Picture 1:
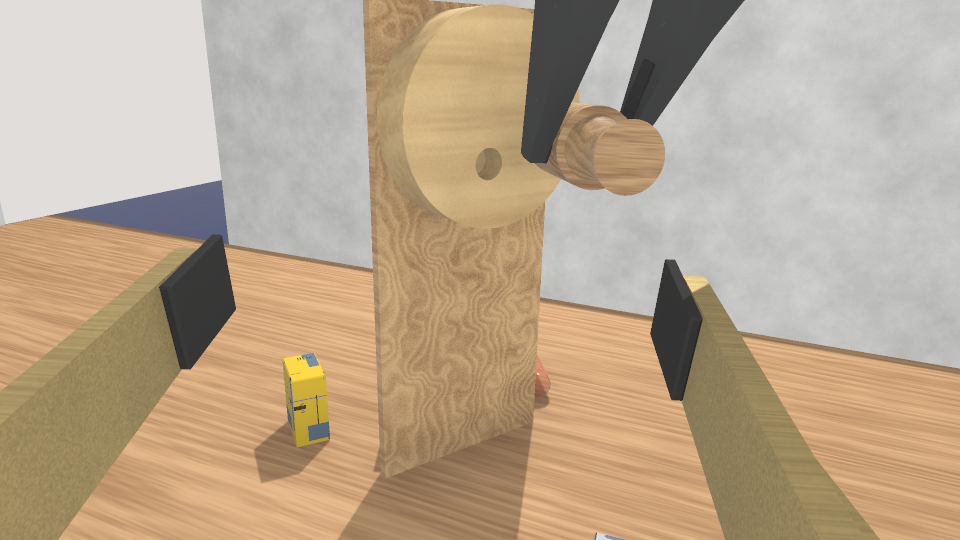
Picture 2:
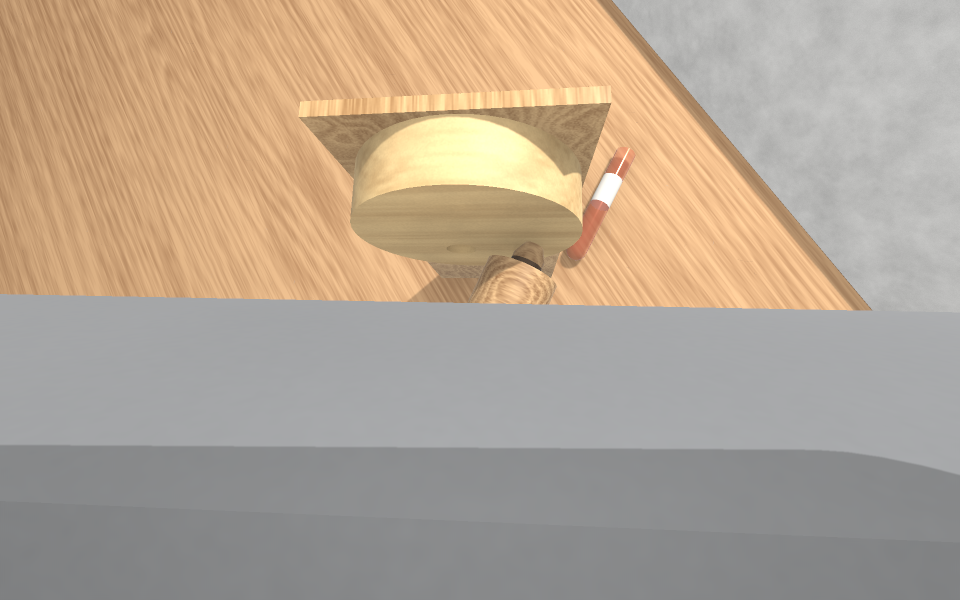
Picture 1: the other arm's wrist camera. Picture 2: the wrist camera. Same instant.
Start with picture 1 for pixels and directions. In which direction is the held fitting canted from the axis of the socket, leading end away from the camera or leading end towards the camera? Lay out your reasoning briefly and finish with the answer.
Leading end at (551, 136)
50 mm back along its center line: (596, 148)
If it were straight, that would be at (644, 150)
The difference has a component of 38.8 px towards the camera
At about 1.97 px/mm, that's 38.8 / 1.97 = 19.7 mm
Its rear end leans asin(19.7 / 50) = 23° that way, so its leading end points away from the camera
Answer: away
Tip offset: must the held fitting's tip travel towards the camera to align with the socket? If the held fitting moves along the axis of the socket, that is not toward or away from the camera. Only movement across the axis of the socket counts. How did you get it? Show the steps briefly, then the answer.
Picture 1: leading end at (551, 136), socket at (488, 164)
Picture 2: leading end at (534, 246), socket at (461, 249)
Let g be the gap along the axis, d the offset away from picture 1's camera, and s the offset downward in picture 1
s ≈ -15.8 mm
In picture 1 it looks 22.8 mm out along the axis: 0.59 g + 0.8 d + 0.04 s = 22.8
In picture 2 it looks -2.3 mm out along the axis: 0.96 g + 0.01 d + 0.3 s = -2.3
Solving: g = 2.3 mm, d = 27.6 mm
Answer: yes
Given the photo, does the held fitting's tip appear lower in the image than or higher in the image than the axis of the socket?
higher
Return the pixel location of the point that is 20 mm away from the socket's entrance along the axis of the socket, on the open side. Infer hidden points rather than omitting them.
(519, 171)
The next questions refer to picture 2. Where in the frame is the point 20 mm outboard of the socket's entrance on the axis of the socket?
(459, 295)
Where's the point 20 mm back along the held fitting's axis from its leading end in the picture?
(513, 292)
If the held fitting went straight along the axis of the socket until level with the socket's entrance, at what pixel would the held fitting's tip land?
(534, 241)
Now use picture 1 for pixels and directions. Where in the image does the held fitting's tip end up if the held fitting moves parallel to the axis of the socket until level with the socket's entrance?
(548, 135)
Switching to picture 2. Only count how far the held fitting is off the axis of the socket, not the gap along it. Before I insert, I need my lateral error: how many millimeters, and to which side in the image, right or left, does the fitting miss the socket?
29.5 mm, right
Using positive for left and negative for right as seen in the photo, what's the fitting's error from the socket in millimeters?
-29.5 mm
